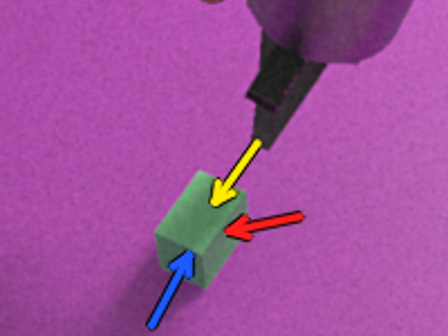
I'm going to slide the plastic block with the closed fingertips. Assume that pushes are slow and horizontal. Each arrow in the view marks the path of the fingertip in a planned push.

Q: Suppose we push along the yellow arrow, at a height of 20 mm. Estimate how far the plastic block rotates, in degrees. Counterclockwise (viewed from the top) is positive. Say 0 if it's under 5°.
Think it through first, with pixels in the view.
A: The push goes from (257, 142) to (215, 202).
In the view, it goes mostly down.
The center of mass is at (202, 229). Projected to the push's height, it's at (201, 221).
The push's line passes through the center of mass.
Pushing down, through the center of mass, slides it with almost no turn.
Answer: 0
